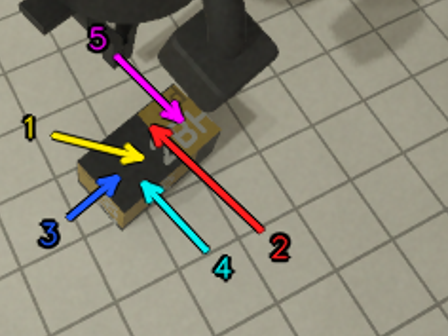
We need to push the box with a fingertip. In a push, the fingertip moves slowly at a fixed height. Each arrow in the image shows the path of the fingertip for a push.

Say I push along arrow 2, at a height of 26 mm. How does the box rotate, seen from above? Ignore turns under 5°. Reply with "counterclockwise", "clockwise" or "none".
counterclockwise
